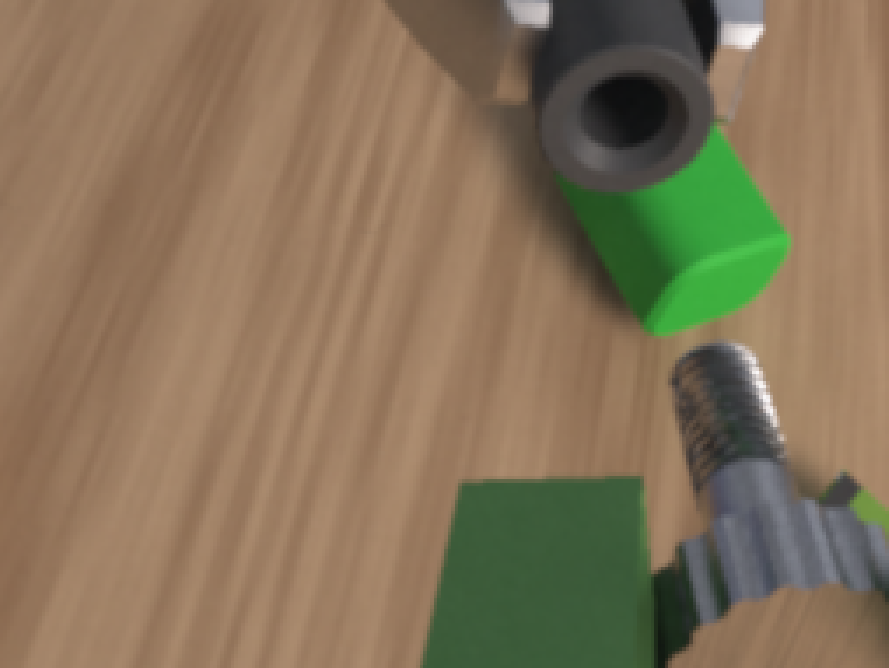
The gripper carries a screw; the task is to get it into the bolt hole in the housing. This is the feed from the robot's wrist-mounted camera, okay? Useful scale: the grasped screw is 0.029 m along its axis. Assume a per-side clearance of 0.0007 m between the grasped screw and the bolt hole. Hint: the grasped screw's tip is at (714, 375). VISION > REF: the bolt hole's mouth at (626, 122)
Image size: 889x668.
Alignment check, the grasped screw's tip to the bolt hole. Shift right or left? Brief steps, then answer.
Tip at (714, 375), bolt hole at (626, 122)
Gap along the axis ≈ 36.5 mm
Pushed straight in, it lands at (641, 110)
Its miss has a component of 17.8 px right
Scale that way ≈ 9.9 px/mm
Offset = 17.8 / 9.9 = 1.8 mm
=> Left
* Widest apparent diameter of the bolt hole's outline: 92 px
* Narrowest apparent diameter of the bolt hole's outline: 74 px
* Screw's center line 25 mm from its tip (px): (784, 635)
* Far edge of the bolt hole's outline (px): (636, 158)
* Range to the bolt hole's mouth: 18.5 cm
